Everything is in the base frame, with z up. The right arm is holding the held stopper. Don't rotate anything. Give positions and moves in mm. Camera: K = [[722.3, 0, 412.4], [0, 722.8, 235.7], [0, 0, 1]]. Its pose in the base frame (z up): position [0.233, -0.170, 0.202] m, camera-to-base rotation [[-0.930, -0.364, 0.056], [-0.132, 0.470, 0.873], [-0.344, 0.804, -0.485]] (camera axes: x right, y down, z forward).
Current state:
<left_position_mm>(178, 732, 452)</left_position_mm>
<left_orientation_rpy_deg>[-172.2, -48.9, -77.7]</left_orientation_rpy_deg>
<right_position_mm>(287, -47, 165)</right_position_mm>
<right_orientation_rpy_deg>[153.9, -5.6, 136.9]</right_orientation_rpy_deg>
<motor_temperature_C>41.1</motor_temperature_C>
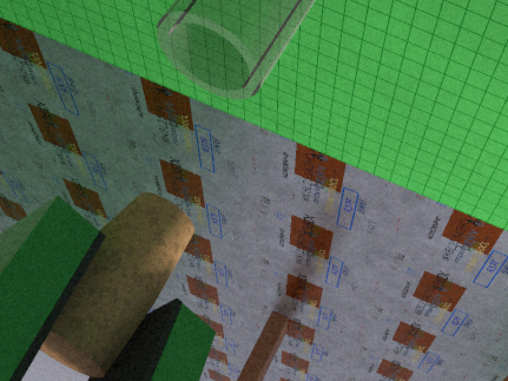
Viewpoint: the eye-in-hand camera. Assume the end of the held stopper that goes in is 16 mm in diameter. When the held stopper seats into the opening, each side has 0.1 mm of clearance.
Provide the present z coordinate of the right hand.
165
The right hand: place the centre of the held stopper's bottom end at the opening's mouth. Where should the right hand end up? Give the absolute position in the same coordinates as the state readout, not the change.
(289, -65, 141)
